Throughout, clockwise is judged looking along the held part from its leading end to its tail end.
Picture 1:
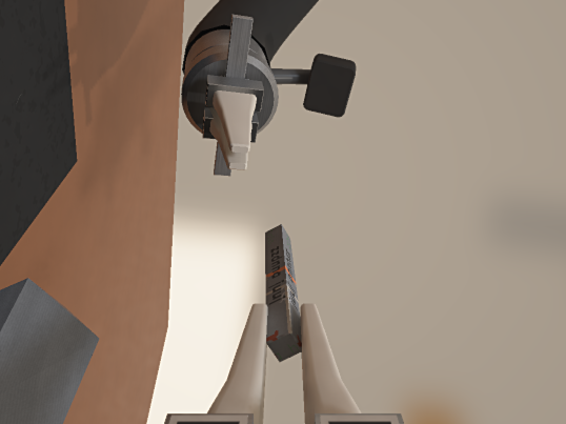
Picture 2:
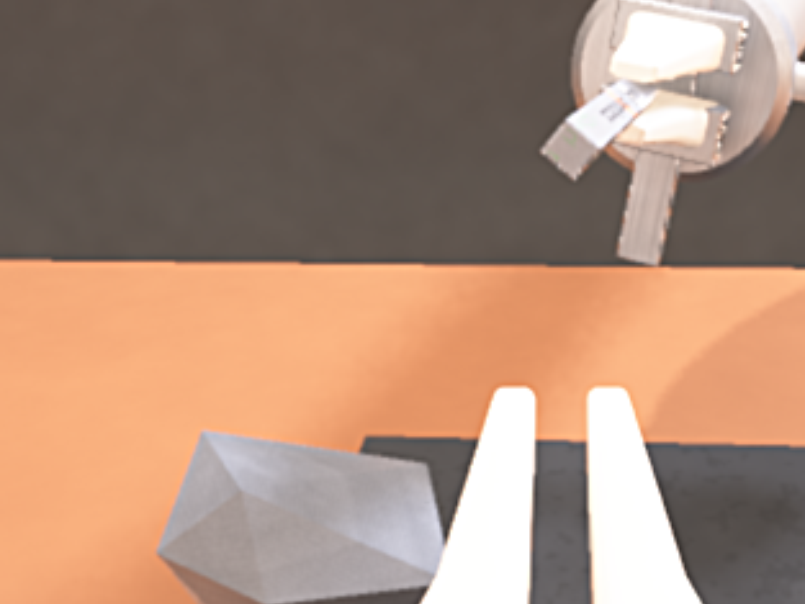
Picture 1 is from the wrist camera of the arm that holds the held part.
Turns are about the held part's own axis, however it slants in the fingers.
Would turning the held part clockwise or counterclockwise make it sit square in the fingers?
counterclockwise

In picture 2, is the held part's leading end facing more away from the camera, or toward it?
toward
